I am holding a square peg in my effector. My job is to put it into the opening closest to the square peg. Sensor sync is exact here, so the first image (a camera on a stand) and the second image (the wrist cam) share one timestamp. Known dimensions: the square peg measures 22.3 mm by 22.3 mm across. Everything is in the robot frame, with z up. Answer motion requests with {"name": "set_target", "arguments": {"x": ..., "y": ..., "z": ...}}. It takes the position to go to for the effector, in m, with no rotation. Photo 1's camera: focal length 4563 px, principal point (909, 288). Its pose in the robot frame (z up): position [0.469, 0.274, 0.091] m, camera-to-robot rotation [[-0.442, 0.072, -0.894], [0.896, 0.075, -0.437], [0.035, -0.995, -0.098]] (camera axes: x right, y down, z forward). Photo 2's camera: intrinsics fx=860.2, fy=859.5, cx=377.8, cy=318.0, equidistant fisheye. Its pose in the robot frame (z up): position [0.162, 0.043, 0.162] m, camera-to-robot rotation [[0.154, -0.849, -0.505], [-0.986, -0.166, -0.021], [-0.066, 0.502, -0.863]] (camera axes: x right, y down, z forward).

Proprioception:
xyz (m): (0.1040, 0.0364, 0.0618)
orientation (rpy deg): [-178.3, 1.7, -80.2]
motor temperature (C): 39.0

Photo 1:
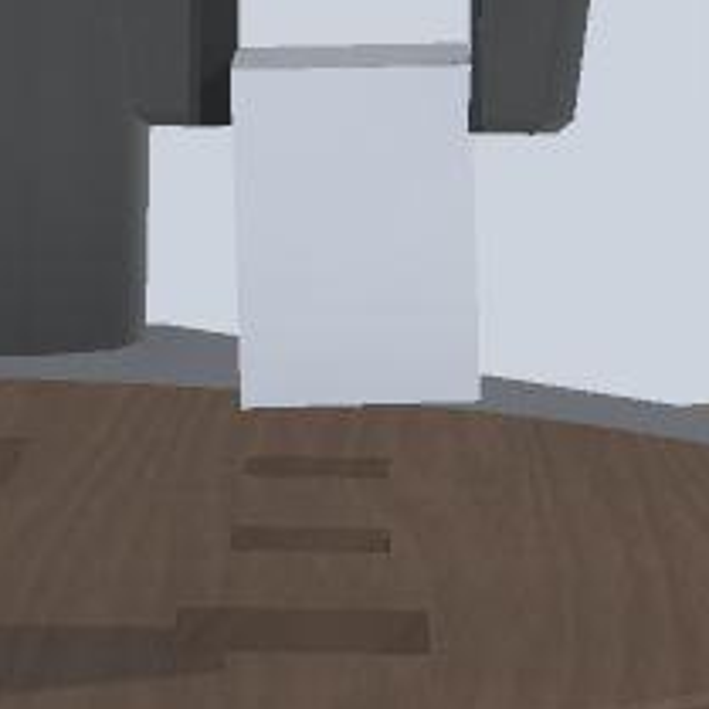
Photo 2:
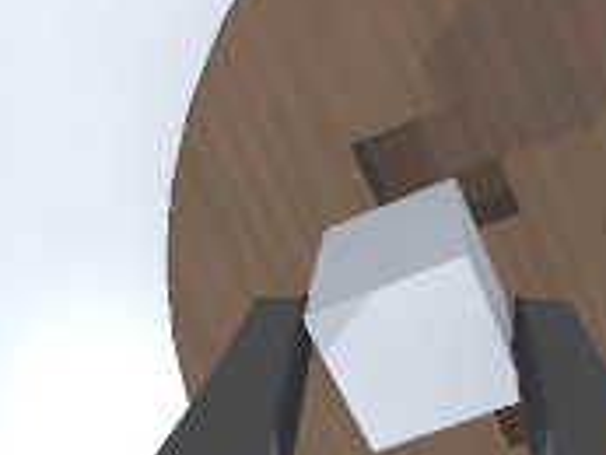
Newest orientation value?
[-178.3, 1.7, -80.2]
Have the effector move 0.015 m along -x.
{"name": "set_target", "arguments": {"x": 0.0890, "y": 0.0364, "z": 0.0618}}
